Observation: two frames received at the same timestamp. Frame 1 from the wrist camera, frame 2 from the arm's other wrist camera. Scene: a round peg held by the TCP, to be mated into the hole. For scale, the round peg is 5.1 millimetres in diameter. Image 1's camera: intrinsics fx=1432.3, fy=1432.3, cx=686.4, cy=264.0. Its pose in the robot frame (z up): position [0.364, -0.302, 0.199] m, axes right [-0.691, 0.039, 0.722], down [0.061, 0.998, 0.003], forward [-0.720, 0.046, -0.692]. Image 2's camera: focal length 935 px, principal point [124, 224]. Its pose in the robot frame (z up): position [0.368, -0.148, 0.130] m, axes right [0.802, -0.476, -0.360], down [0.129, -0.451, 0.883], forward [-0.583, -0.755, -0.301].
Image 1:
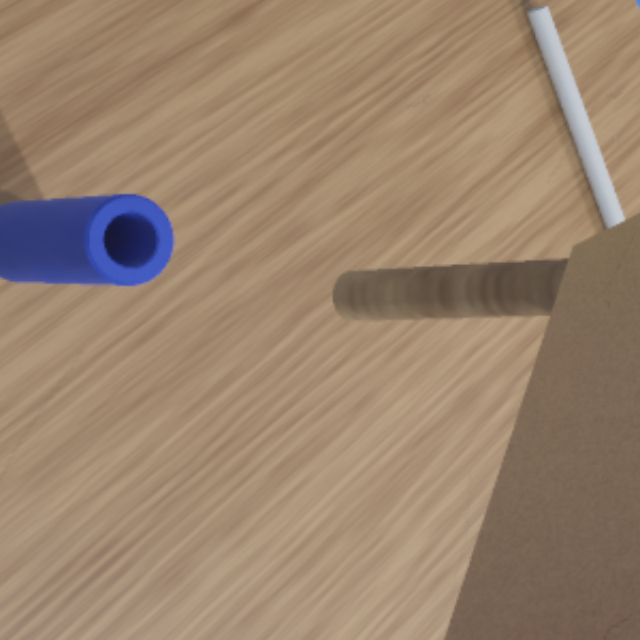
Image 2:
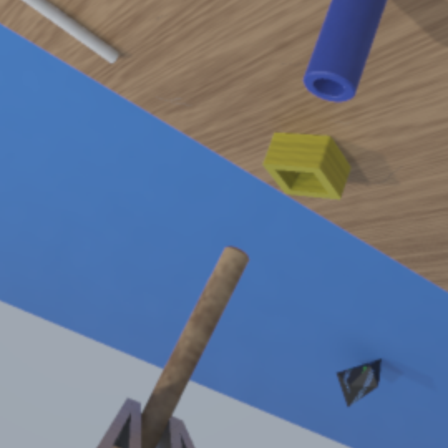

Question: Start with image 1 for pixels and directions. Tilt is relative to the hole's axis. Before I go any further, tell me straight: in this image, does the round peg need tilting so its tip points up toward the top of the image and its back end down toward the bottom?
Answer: Yes
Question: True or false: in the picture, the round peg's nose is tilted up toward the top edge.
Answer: False
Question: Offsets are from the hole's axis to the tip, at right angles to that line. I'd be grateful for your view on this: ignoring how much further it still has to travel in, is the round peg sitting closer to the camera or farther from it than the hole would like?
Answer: farther
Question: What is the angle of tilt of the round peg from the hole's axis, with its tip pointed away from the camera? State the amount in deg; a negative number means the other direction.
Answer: -9
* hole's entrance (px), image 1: [131, 239]
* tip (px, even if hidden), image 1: [348, 296]
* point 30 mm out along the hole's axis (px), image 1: [261, 237]
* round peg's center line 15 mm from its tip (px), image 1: [454, 291]
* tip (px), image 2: [238, 250]
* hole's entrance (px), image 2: [328, 88]
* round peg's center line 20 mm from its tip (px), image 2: [191, 345]
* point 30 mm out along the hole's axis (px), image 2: [283, 217]
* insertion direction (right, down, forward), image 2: [0.36, -0.88, 0.30]
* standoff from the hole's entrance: 40.8 mm
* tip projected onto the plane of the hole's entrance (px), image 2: [304, 70]
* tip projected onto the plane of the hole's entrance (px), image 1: [160, 290]
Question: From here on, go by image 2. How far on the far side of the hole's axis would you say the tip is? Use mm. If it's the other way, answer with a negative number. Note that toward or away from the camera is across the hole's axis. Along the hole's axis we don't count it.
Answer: -3.9
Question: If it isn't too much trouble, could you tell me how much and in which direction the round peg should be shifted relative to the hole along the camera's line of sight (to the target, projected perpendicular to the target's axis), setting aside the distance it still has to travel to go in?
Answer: 3.9 mm away from the camera
